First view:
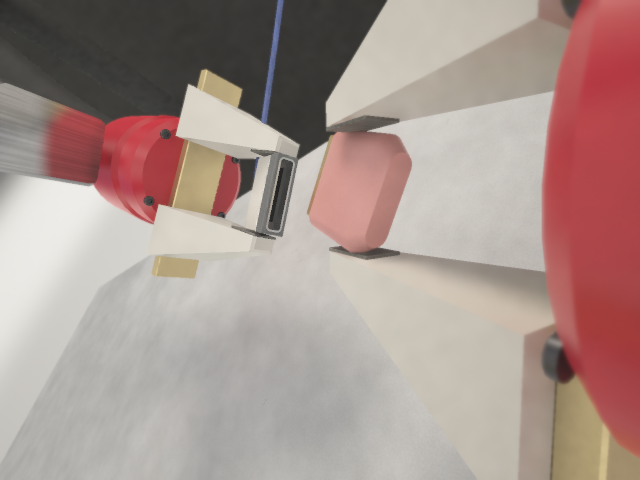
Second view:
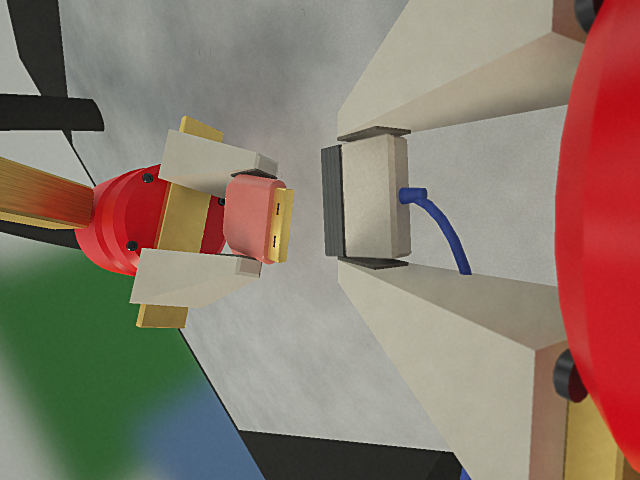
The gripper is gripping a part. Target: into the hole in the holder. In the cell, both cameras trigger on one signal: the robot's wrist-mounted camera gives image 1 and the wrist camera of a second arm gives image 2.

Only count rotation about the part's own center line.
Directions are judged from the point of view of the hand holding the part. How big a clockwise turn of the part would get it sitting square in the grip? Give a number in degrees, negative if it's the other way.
-15
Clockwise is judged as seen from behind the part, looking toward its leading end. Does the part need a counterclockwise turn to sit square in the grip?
yes
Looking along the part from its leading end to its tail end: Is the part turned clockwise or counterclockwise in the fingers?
counterclockwise
